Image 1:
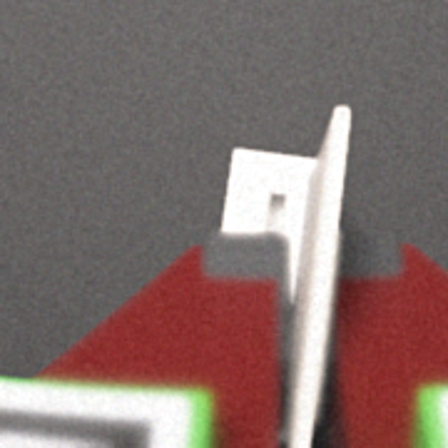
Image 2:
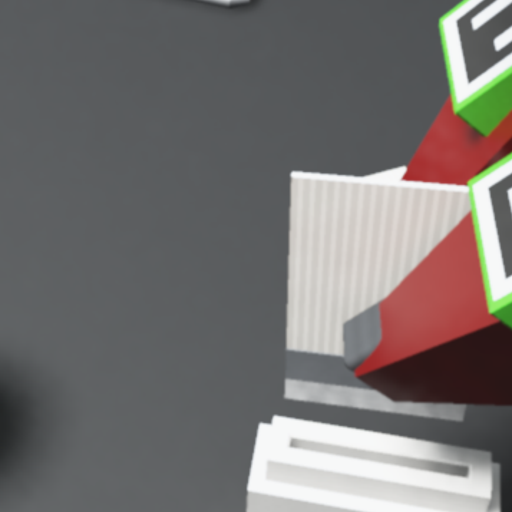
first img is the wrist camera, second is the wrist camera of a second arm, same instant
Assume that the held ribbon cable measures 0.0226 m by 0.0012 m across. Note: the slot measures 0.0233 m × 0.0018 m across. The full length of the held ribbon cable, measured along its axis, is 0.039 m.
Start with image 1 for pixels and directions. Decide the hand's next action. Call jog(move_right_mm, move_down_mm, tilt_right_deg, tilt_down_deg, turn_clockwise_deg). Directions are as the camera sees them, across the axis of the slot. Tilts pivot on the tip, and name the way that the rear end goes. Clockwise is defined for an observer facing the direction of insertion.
jog(-3.5, 1.2, 0, 2, 1)

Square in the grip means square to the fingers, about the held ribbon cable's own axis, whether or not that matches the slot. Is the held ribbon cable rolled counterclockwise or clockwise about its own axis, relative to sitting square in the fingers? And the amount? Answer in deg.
clockwise, 7 degrees
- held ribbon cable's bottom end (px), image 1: x=299, y=290
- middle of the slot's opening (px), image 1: x=263, y=299
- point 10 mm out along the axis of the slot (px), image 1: x=262, y=304
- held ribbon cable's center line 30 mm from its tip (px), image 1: x=314, y=290
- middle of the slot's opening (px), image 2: x=378, y=455
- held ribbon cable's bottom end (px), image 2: x=372, y=405
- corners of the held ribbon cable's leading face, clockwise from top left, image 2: x=286, y=390, x=462, y=414, x=462, y=421, x=284, y=397
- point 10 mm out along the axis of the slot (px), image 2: x=387, y=410
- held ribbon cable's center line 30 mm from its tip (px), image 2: x=391, y=242
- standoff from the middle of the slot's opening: 6.1 mm
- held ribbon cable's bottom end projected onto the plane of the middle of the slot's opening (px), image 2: x=367, y=433
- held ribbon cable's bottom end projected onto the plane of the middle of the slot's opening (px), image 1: x=298, y=288
